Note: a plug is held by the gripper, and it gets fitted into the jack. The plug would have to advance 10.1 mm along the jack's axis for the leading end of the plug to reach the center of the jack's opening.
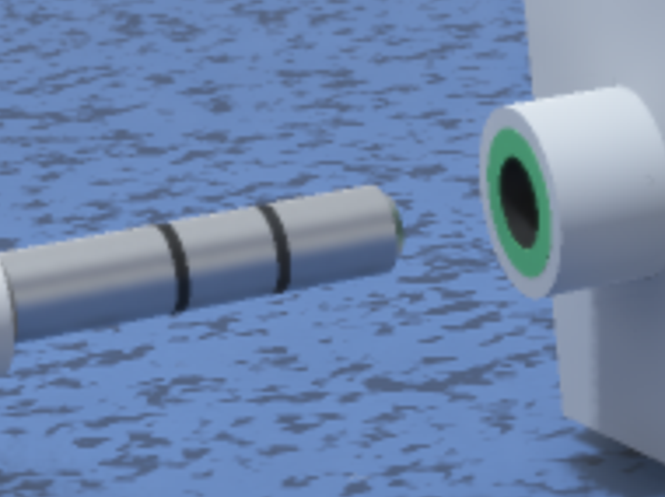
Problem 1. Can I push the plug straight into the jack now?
Yes. It's lined up and straight, so slide it straight in.
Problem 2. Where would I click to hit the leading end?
[391, 226]
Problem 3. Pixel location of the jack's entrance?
[519, 202]
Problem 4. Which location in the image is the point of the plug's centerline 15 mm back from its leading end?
[193, 263]
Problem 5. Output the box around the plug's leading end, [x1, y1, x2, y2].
[378, 195, 403, 257]
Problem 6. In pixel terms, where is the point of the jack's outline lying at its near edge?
[537, 199]
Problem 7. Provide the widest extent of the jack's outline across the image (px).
94
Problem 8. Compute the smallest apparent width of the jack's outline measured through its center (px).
36
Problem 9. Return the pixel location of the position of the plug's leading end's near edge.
[402, 224]
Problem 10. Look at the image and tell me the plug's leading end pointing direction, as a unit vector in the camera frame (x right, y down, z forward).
[0.88, -0.19, 0.42]
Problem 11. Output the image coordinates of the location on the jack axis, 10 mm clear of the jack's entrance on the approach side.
[391, 226]
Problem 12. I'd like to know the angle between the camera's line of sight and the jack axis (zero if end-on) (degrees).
67
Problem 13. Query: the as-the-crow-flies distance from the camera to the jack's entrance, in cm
35.0 cm
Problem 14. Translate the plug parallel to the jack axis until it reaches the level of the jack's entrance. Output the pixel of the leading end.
[520, 202]
